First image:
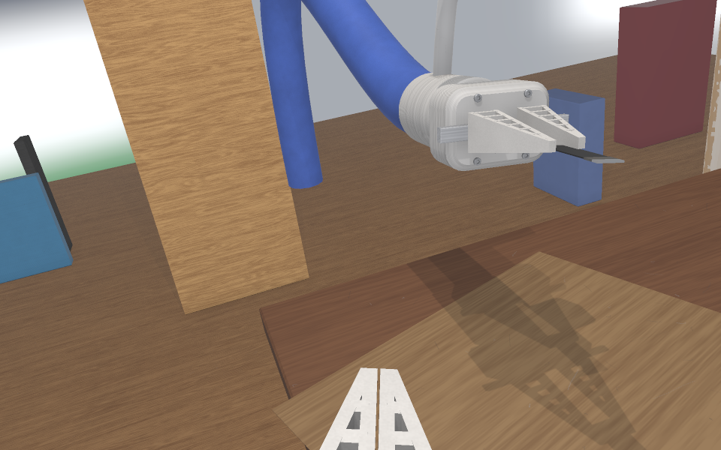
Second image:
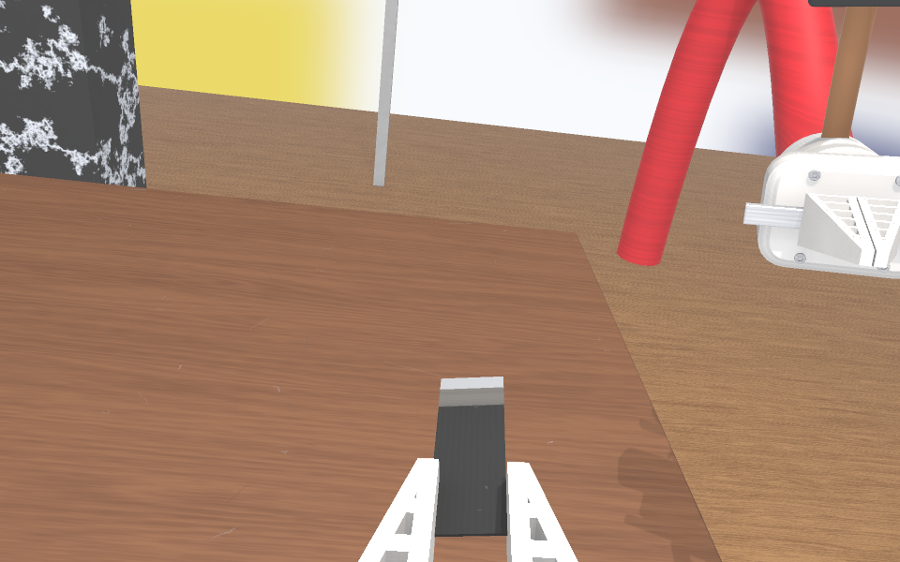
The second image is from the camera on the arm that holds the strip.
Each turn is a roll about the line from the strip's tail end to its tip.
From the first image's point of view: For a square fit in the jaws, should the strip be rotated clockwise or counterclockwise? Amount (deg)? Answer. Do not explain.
Counterclockwise, 5°
